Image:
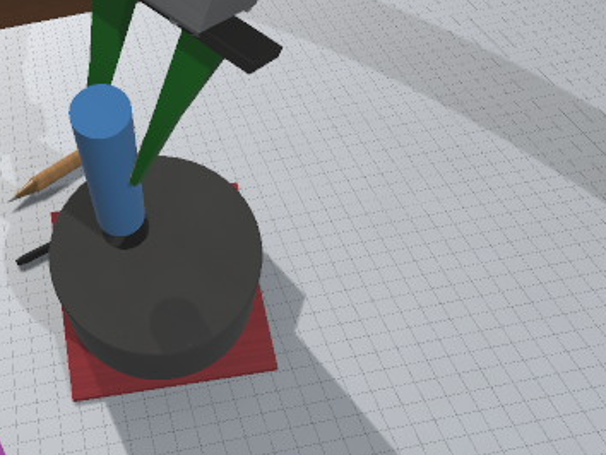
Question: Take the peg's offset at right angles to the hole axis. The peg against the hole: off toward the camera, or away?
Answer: away
